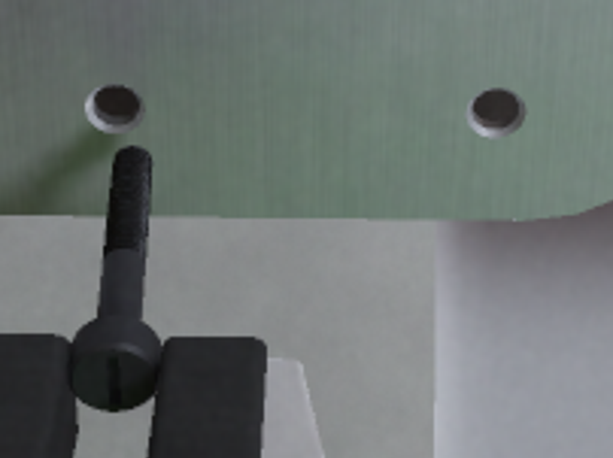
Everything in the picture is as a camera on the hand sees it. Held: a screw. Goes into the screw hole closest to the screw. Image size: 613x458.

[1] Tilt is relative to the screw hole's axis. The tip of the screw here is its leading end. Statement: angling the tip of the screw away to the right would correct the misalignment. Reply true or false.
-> true
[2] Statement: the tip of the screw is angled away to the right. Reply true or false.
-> false
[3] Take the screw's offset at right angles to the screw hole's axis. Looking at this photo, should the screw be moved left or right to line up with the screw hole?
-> It should be moved left.
